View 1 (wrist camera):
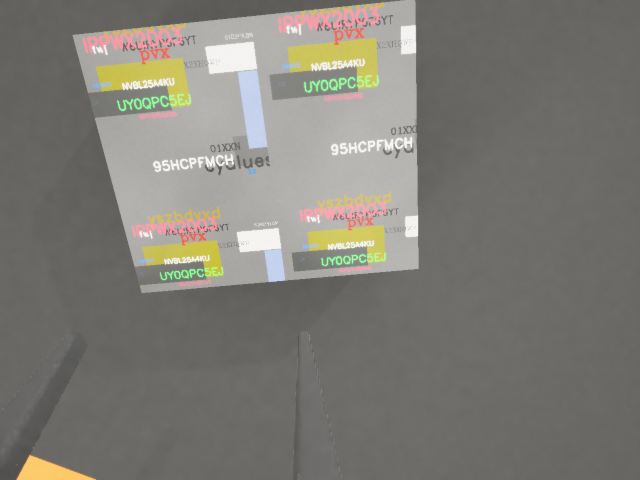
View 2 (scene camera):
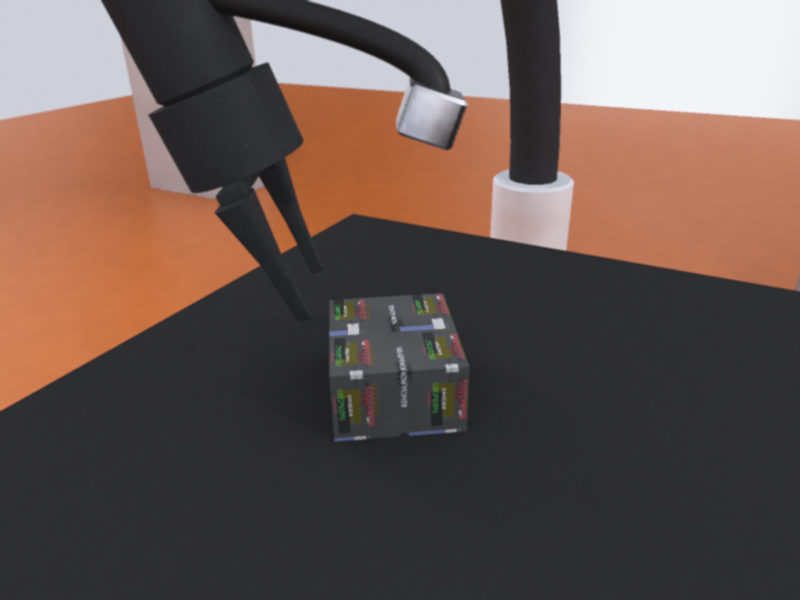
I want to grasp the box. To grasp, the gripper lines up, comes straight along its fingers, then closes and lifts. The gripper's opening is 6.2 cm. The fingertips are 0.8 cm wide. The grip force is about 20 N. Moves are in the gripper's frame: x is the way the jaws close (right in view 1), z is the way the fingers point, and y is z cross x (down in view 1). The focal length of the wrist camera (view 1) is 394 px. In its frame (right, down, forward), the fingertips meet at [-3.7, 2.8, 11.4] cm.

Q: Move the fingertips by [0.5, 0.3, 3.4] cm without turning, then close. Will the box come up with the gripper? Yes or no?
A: No
